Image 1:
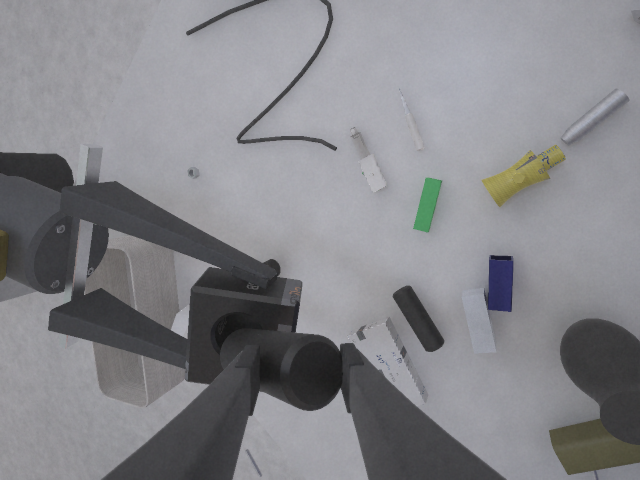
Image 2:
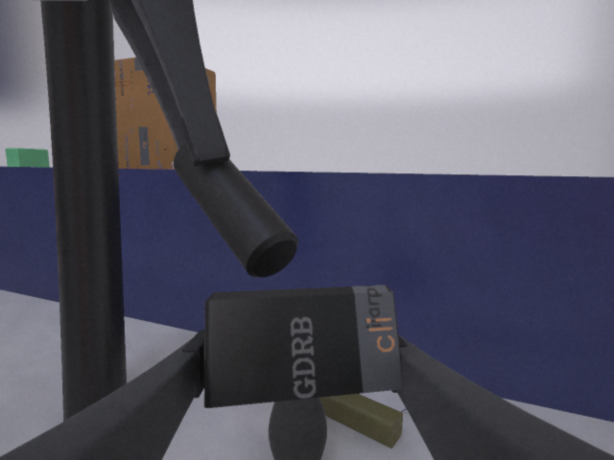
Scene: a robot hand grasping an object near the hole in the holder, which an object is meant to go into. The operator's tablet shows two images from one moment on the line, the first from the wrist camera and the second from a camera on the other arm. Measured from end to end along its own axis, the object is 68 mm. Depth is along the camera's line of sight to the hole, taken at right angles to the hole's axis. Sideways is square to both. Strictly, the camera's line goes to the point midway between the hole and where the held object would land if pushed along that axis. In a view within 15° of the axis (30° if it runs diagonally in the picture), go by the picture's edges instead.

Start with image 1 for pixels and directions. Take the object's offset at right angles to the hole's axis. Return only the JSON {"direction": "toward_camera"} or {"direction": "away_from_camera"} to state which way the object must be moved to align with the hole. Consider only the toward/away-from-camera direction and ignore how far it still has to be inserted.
{"direction": "away_from_camera"}
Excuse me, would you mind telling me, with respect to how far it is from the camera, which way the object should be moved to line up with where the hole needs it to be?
Farther from the camera
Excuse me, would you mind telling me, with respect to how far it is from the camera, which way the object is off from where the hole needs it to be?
Too near the camera
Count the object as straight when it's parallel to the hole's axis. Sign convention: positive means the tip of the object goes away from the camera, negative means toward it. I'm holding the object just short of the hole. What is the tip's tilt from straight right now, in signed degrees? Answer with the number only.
35
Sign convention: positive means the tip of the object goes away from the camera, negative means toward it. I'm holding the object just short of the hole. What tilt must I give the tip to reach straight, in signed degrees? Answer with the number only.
-35
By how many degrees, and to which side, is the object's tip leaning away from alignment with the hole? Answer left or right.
19 degrees, left
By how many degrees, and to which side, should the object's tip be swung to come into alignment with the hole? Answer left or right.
19 degrees, right
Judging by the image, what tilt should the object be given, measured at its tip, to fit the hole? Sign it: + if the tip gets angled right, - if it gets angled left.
19°
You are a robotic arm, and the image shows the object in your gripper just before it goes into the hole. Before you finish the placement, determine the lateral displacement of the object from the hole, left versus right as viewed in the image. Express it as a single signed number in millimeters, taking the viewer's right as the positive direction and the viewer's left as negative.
+4 mm
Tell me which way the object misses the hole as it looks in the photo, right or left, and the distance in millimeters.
Right, 4 millimeters
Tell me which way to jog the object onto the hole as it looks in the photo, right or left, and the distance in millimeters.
Left, 4 millimeters
